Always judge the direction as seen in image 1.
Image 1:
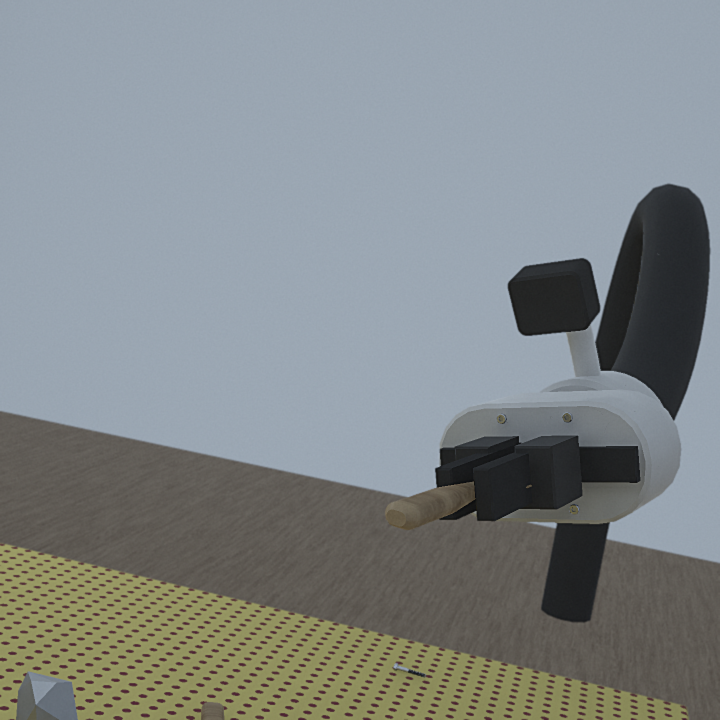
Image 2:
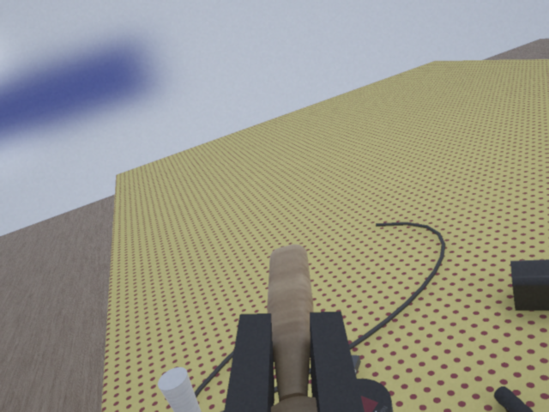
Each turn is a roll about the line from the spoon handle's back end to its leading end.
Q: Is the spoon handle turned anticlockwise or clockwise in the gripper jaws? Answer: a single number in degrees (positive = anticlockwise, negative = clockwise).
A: -14
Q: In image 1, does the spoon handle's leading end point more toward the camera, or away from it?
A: toward
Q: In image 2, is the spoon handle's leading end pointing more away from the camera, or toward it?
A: away
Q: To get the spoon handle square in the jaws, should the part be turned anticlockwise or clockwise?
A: anticlockwise
